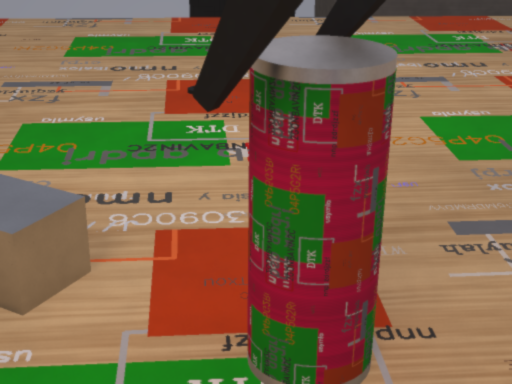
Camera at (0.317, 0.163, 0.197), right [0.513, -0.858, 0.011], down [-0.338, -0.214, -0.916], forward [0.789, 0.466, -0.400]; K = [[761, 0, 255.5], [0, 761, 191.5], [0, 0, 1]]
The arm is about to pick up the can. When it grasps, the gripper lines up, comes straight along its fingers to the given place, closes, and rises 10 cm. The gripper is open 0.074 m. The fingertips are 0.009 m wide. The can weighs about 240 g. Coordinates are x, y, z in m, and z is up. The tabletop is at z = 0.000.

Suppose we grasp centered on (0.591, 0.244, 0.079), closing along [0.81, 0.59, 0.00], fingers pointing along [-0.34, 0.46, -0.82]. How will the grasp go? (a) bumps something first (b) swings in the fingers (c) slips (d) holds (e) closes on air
e
